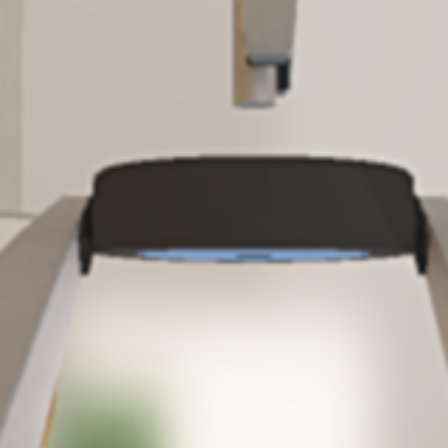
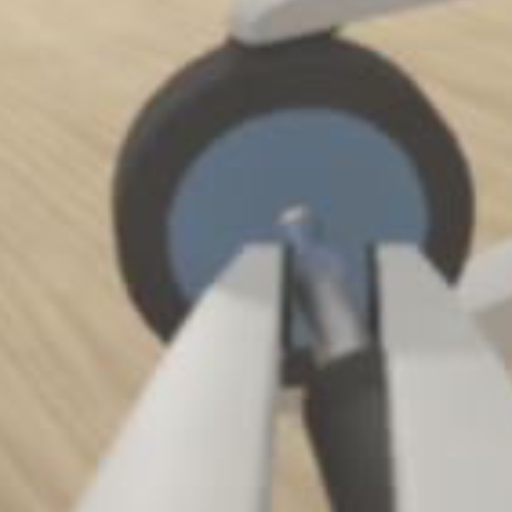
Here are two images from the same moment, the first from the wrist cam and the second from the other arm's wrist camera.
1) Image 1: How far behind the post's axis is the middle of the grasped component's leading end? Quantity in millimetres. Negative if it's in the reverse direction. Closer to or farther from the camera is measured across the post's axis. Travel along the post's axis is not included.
0.0

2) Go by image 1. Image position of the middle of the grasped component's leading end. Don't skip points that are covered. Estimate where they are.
[253, 176]

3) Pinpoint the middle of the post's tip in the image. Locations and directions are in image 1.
[254, 105]

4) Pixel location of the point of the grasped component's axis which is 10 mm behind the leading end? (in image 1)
[253, 237]

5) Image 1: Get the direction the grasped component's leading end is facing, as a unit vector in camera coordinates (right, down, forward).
[0.01, -0.96, 0.27]

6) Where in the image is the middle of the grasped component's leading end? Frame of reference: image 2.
[299, 233]

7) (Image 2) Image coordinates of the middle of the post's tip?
[313, 269]

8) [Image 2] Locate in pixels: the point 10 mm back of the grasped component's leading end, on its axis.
[288, 205]

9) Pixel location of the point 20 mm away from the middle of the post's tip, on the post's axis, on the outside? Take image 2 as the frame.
[290, 209]

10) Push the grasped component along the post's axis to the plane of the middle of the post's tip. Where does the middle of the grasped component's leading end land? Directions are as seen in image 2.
[313, 270]

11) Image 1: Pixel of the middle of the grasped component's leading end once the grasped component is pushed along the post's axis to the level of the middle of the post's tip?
[253, 105]
